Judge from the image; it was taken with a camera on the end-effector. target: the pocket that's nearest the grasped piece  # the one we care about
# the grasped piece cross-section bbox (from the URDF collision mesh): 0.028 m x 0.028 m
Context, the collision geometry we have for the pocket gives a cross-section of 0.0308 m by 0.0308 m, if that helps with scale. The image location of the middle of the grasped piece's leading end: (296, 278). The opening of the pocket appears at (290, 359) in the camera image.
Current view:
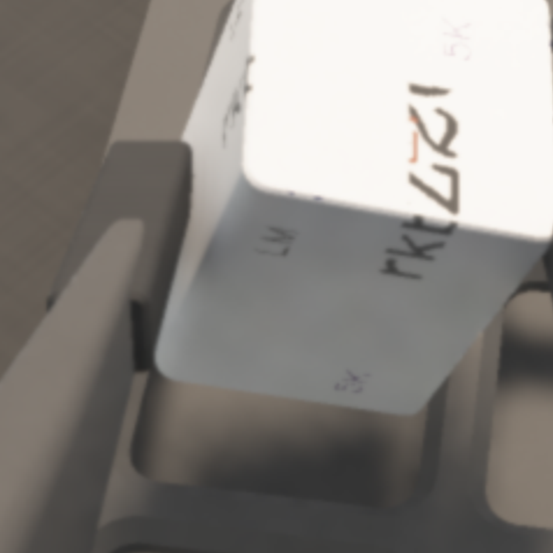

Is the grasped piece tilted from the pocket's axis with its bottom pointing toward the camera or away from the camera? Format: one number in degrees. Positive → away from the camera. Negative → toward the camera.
6

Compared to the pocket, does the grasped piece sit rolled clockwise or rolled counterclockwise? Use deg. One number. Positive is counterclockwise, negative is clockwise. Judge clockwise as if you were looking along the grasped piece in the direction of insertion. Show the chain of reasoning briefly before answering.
Across its bottom, its midline runs from (164, 256) to (423, 300)
Matched to the pocket, that would run from (167, 240) to (422, 315)
So it's rolled about 8° counterclockwise
Final answer: 8

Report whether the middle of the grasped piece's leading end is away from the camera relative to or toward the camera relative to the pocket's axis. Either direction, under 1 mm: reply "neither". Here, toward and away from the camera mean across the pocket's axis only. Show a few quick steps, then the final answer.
Bottom at (296, 278), pocket at (290, 359)
Gap along the axis ≈ 11.5 mm
Pushed straight in, it lands at (300, 339)
Its miss has a component of 19.7 px away from the camera
Scale that way ≈ 7.72 px/mm
Offset = 19.7 / 7.72 = 2.6 mm
Final answer: away

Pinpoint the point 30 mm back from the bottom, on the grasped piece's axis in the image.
(386, 118)

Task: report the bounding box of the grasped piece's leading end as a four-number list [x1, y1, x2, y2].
[153, 144, 423, 419]

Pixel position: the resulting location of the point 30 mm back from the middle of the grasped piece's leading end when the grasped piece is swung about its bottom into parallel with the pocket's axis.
(284, 87)
